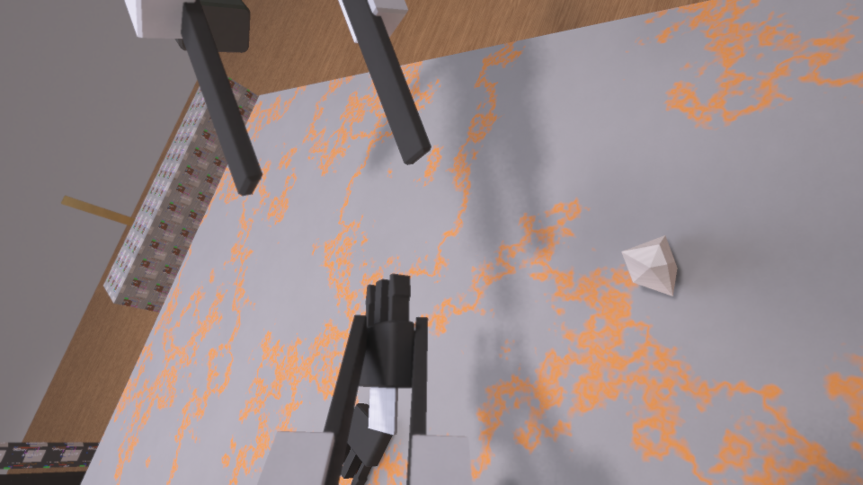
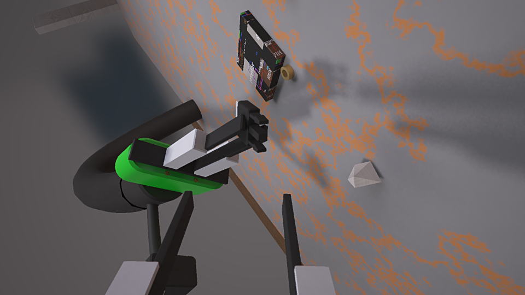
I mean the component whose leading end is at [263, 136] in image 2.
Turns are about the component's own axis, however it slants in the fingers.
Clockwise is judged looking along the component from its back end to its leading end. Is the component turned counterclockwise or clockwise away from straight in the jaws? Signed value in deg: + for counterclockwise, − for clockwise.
-29

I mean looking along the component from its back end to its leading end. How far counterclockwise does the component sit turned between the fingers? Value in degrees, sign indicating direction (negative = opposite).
-29

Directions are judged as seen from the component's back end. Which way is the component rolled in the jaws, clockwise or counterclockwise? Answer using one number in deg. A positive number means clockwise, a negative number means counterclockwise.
29
